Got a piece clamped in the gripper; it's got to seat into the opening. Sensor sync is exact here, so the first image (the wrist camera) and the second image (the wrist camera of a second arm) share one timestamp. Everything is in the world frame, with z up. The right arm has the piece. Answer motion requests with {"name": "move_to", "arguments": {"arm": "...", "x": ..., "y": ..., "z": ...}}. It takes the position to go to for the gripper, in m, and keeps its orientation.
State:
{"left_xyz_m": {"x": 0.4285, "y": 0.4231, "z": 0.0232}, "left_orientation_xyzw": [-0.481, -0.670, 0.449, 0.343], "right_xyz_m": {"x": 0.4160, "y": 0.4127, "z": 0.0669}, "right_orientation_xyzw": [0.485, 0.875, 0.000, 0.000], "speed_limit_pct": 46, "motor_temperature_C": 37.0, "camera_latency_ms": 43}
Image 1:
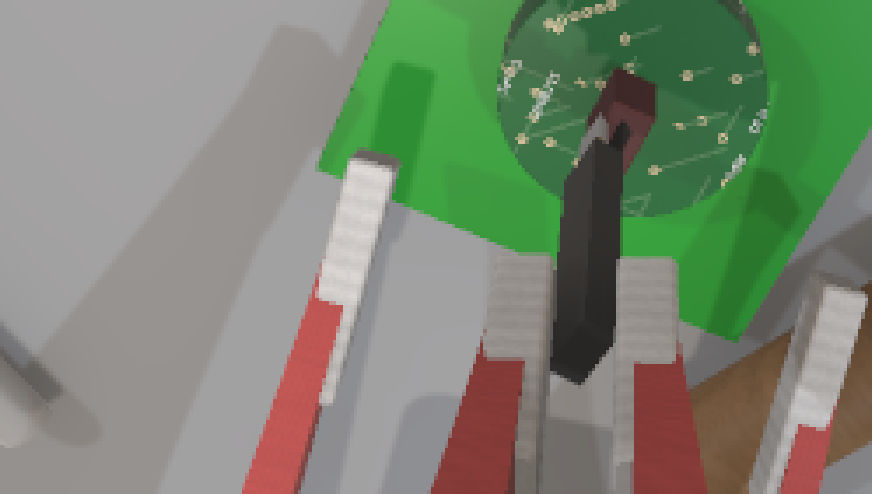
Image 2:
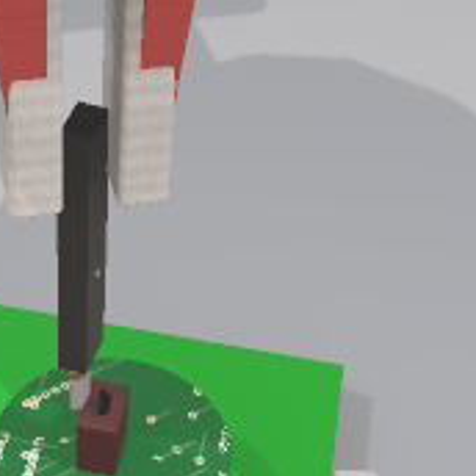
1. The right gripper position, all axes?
{"x": 0.4160, "y": 0.4127, "z": 0.0669}
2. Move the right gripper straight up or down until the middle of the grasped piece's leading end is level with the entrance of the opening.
{"name": "move_to", "arguments": {"arm": "right", "x": 0.4160, "y": 0.4127, "z": 0.0668}}
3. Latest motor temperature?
37.0 C
